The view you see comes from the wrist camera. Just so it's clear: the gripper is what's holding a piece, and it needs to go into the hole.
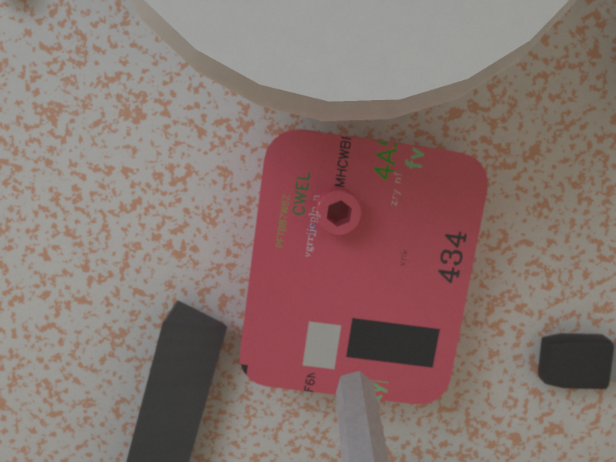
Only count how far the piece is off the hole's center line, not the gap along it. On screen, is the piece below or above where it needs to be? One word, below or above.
below
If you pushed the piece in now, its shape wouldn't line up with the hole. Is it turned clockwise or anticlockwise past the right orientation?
It's turned clockwise past it.
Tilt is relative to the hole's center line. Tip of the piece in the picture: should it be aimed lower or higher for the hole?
lower
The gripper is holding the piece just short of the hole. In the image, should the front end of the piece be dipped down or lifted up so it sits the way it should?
down
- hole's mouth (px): (339, 213)
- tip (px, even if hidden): (354, 386)
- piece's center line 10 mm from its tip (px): (359, 420)
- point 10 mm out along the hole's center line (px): (342, 219)
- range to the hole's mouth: 16.4 cm
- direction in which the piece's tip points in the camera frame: [0.00, -0.28, 0.96]
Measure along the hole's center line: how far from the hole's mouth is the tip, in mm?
Unclear when looking along the axis: probably 57 to 75 mm. A look from the side would help.
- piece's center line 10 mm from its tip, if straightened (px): (360, 414)
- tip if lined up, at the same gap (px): (367, 273)
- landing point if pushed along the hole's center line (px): (331, 285)
